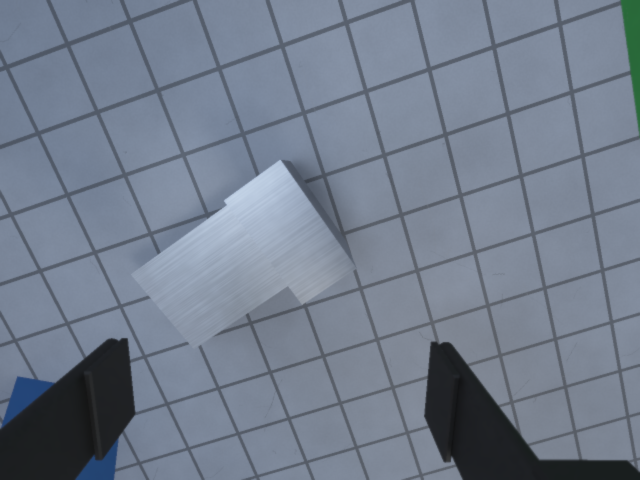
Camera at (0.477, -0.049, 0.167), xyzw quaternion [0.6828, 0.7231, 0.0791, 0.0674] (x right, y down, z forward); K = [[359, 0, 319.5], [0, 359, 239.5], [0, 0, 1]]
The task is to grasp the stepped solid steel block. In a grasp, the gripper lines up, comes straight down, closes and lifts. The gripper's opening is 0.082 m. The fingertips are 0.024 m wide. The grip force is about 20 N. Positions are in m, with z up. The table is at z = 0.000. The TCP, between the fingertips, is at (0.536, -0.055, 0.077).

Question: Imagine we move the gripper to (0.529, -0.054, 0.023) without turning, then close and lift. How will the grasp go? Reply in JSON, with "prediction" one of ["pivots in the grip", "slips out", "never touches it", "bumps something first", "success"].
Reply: {"prediction": "slips out"}

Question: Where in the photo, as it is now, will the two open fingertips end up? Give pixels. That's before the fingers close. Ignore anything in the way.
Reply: (200, 286) and (394, 289)

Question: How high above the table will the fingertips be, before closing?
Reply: 0.023 m
